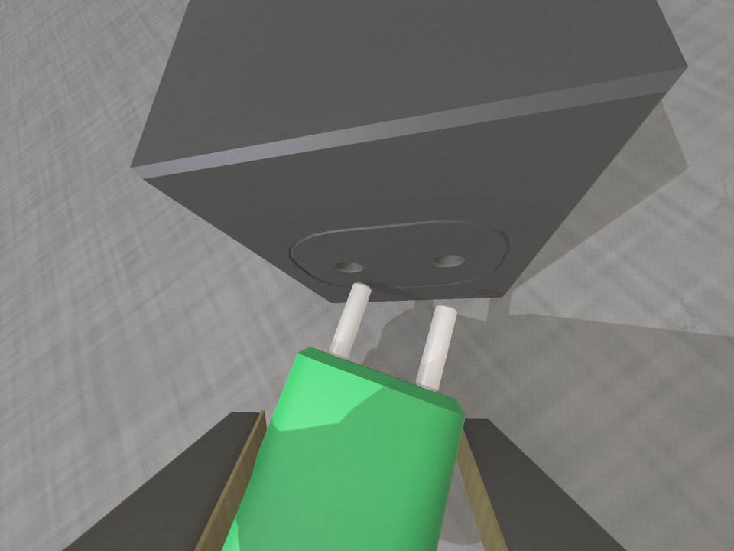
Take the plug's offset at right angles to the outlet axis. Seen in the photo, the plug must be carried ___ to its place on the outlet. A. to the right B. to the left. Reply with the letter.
B
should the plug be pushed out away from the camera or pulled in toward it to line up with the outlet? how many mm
pulled in toward the camera, 9.3 mm
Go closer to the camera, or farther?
Closer.
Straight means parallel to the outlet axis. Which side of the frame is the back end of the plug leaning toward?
Left
